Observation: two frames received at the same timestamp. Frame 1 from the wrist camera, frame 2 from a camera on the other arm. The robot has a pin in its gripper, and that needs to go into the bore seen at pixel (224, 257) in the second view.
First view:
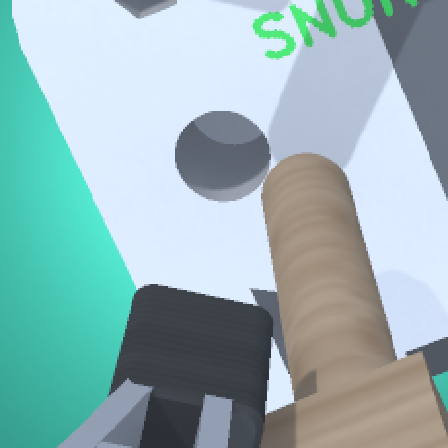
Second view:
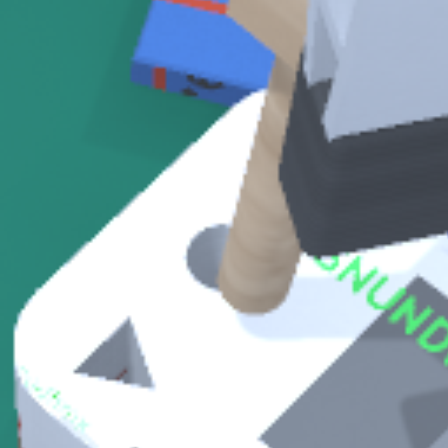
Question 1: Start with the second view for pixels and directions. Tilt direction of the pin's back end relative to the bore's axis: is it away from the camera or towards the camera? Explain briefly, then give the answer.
If it were straight, the pin would be seen about 30° from end-on
It's seen about 25° from end-on
Its back end leans 30 - 25 = 5° towards the camera, so its tip points away from the camera
=> Towards
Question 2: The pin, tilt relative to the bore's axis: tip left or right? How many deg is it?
3° left
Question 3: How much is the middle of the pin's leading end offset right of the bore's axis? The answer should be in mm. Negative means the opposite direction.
4.1
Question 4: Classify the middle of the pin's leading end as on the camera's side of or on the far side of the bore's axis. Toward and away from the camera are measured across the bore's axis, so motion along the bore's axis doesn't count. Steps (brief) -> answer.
The second view: tip at (252, 285), bore at (224, 257)
The first view: tip at (305, 191), bore at (222, 156)
Let g be the gap along the axis, d the offset away from the second view's camera, and s the offset to the right in the second view
s ≈ 4.1 mm
In the second view it looks -2.8 mm out along the axis: 0.51 g + 0.86 d - 0.01 s = -2.8
In the first view it looks 1.9 mm out along the axis: 0.32 g - 0.39 d - 0.86 s = 1.9
Solving: g = 7.6 mm, d = -7.7 mm
=> Camera's side
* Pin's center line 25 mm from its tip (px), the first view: (326, 288)
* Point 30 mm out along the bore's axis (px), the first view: (203, 263)
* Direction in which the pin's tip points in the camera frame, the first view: [-0.10, -0.42, 0.90]
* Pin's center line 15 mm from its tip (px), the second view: (269, 230)
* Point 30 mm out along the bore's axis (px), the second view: (245, 119)
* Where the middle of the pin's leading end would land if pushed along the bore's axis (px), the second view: (246, 314)
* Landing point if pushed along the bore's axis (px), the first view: (306, 167)
